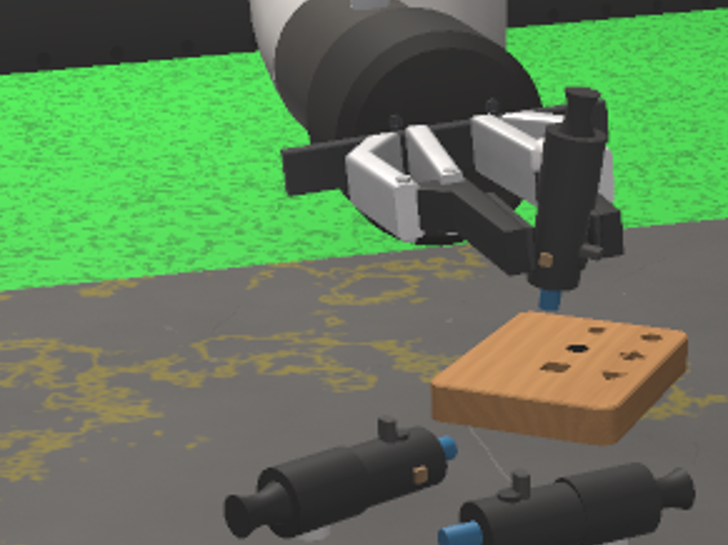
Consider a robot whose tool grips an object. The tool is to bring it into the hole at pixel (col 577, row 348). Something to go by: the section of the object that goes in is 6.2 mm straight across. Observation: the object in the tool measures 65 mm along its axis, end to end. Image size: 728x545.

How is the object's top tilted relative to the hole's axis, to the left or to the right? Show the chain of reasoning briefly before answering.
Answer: Leading end at (548, 307)
50 mm back along its center line: (574, 142)
If it were straight, that would be at (550, 138)
The difference has a component of 23.9 px to the right
At about 3.56 px/mm, that's 23.9 / 3.56 = 6.7 mm
Its top leans asin(6.7 / 50) = 8° that way, so its leading end points to the left
Answer: Right

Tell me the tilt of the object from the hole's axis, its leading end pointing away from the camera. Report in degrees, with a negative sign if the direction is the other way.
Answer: 3
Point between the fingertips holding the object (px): (565, 243)
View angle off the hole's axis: 71°
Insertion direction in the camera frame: [-0.02, 0.93, 0.36]
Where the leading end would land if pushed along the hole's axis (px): (548, 347)
